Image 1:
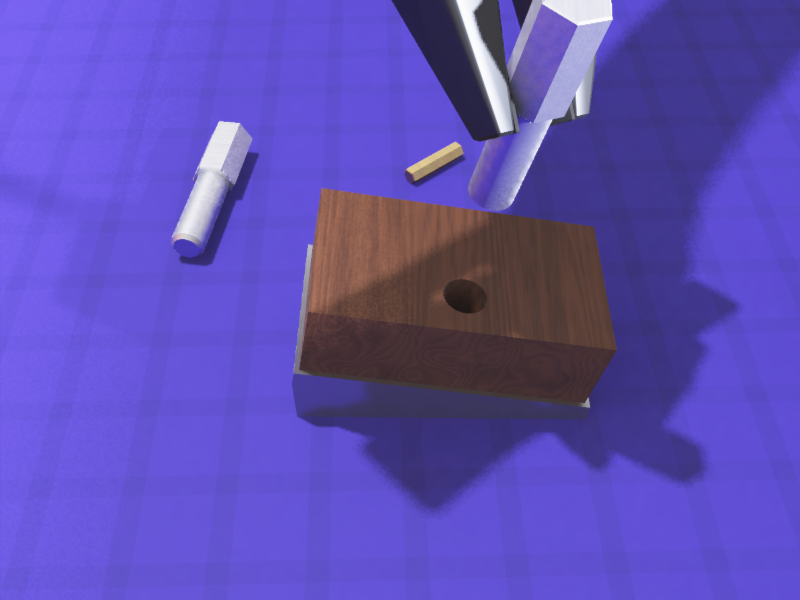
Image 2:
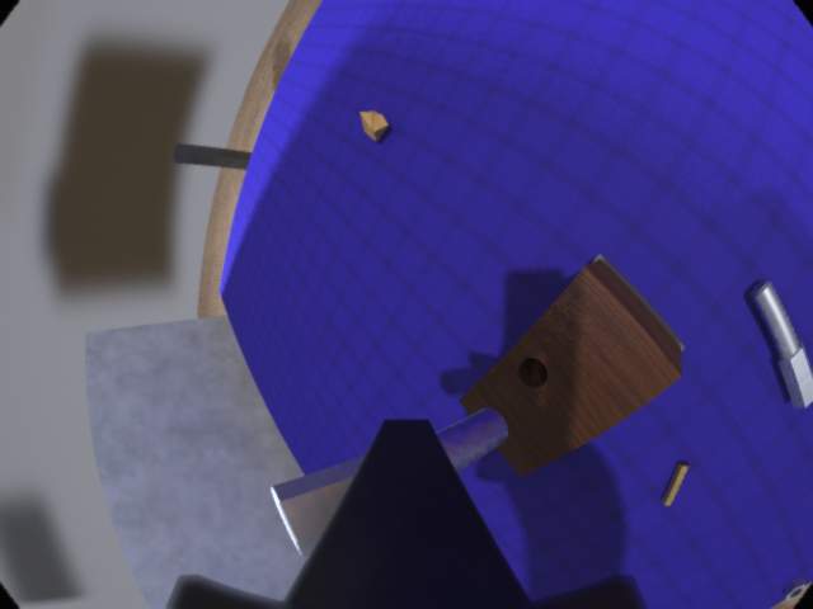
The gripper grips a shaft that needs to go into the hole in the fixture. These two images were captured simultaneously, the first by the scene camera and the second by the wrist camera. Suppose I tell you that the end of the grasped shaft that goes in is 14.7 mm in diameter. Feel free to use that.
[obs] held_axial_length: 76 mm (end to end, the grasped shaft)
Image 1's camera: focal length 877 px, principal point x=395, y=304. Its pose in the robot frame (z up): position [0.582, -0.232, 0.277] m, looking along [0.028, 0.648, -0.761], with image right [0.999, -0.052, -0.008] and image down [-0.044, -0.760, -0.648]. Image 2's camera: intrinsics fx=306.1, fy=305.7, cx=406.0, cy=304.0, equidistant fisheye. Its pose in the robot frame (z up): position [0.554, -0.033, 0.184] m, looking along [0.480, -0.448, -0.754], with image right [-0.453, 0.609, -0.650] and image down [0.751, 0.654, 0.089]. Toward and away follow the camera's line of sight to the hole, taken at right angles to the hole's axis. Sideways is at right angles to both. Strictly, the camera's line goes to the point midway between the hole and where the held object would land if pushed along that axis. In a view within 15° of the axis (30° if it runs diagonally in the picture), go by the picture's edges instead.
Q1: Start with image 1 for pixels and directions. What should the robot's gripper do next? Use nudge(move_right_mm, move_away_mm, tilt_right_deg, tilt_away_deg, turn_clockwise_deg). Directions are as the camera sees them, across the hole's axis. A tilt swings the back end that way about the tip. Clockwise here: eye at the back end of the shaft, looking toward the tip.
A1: nudge(3.5, -4.2, -3, 7, 0)
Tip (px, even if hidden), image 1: x=489, y=195
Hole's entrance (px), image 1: x=465, y=296
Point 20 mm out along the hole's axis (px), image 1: x=479, y=256
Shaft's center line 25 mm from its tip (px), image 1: x=513, y=140
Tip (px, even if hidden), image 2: x=494, y=424
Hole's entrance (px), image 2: x=532, y=373
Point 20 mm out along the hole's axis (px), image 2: x=512, y=391
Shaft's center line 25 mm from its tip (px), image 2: x=443, y=454
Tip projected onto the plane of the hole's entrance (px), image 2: x=542, y=378
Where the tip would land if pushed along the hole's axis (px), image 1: x=458, y=284
